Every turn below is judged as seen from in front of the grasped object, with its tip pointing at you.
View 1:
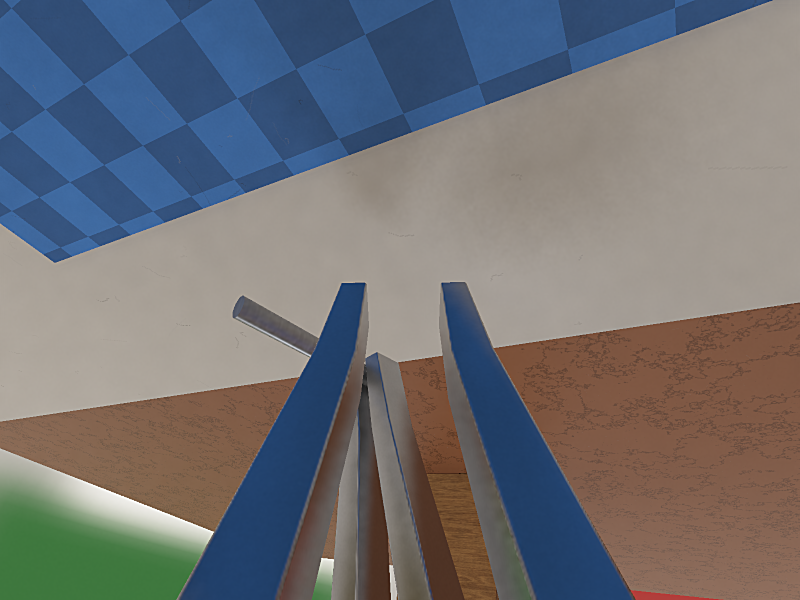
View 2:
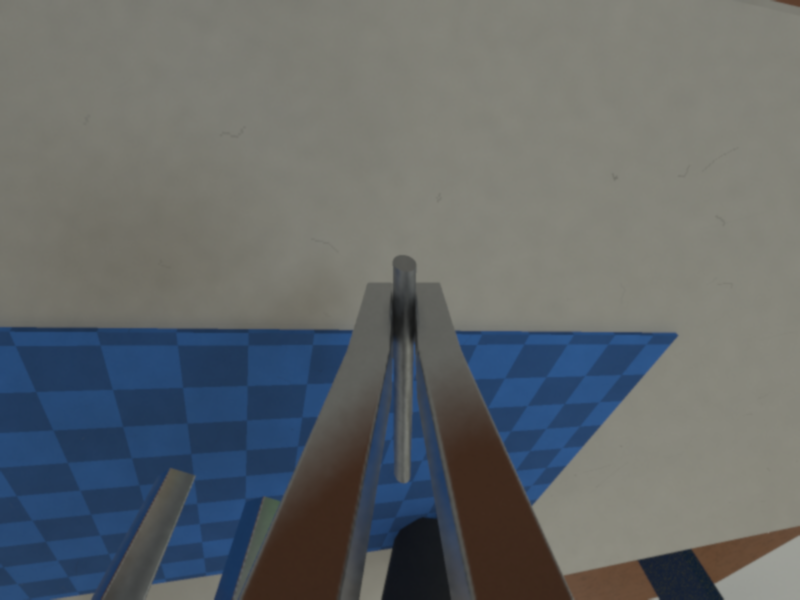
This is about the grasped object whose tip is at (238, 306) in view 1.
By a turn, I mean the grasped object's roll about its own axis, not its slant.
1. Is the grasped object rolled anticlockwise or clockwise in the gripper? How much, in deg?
Clockwise, 13°

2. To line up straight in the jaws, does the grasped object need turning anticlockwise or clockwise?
Anticlockwise

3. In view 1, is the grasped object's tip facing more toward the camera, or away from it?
Toward
